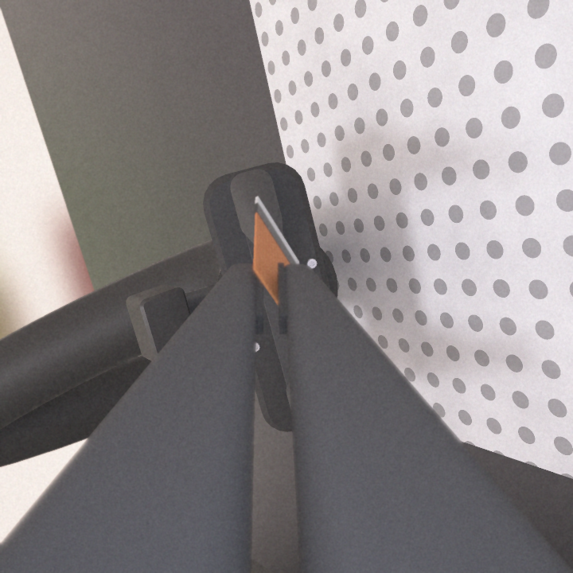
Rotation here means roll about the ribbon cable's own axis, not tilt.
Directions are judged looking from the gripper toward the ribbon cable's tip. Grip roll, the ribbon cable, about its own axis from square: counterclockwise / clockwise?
counterclockwise
